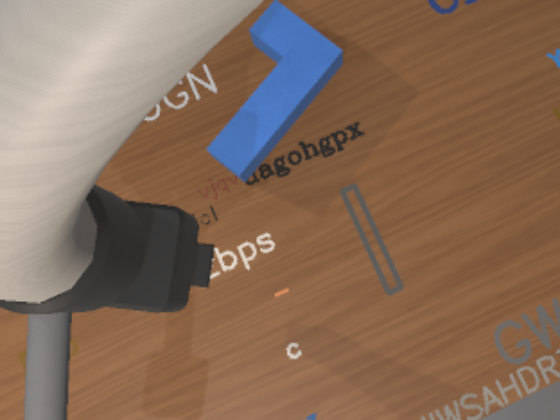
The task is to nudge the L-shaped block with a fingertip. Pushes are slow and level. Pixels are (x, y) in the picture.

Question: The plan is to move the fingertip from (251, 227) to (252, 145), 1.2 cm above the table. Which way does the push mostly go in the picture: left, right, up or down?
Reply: up

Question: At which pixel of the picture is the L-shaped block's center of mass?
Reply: (278, 89)

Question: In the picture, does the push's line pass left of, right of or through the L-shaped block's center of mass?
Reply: Left of it

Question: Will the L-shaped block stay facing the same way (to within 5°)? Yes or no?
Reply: No
